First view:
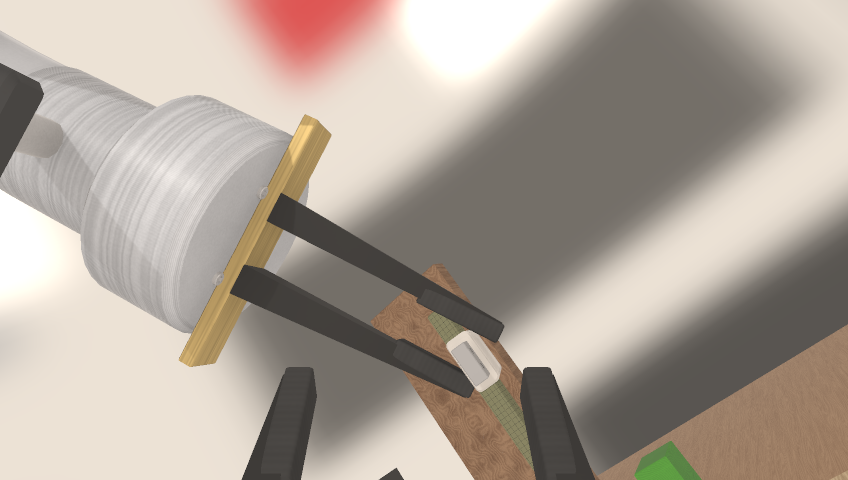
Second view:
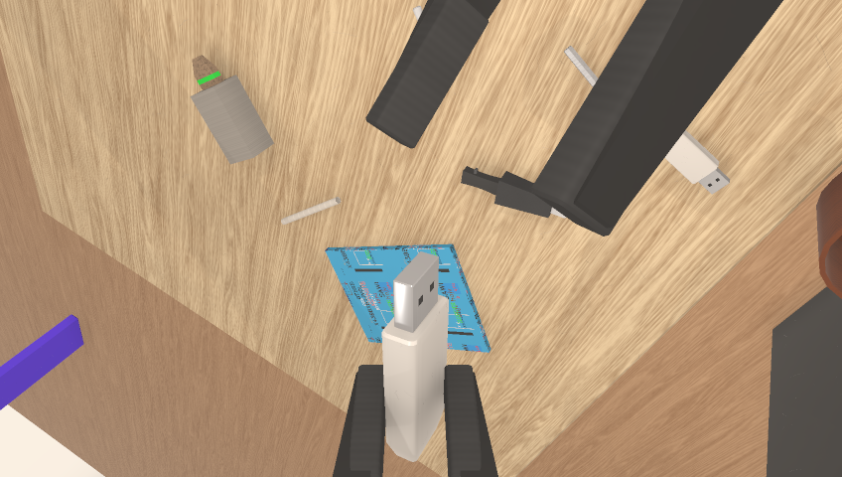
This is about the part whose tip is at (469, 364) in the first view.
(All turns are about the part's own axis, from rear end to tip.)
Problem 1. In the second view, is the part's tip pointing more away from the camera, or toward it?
Toward

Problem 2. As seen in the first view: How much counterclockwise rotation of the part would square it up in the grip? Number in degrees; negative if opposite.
27

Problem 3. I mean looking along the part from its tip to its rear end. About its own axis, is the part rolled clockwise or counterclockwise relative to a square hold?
Clockwise
